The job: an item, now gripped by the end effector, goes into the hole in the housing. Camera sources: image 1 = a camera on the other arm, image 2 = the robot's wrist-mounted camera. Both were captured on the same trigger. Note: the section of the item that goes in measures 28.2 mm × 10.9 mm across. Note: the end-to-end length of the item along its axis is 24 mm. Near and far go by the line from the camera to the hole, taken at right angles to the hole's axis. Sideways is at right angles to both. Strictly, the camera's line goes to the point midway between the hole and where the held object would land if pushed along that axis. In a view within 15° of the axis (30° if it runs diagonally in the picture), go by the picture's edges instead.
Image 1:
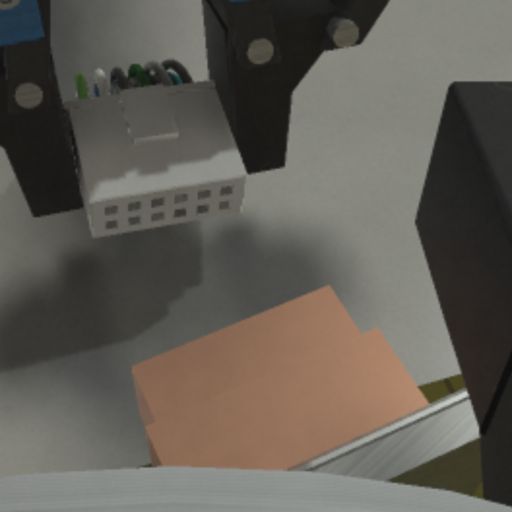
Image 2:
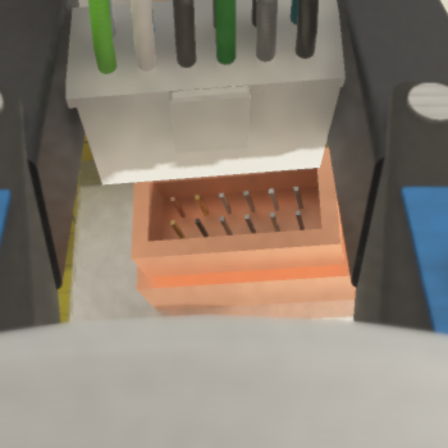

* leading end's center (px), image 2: x=208, y=139
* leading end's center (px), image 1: x=169, y=207
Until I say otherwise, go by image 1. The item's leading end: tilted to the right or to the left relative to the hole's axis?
left
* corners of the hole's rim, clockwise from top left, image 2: x=149, y=178, x=316, y=163, x=321, y=228, x=147, y=241
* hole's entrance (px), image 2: x=232, y=202
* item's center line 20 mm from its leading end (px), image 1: x=145, y=127
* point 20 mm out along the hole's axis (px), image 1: x=182, y=258
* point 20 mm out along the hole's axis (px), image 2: x=209, y=152
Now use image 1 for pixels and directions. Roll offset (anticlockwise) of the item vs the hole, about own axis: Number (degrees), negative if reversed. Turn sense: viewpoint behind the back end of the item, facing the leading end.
+4.1
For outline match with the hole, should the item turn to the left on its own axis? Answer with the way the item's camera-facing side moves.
yes
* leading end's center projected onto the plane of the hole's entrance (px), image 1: x=242, y=338
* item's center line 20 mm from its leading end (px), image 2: x=205, y=62
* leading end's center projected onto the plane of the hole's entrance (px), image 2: x=243, y=216
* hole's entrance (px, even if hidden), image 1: x=232, y=350
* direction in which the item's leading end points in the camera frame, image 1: [0.23, 0.78, -0.58]
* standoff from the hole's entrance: 29.4 mm
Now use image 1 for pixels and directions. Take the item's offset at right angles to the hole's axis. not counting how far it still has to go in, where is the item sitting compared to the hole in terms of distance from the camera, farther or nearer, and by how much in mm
nearer, 2.1 mm
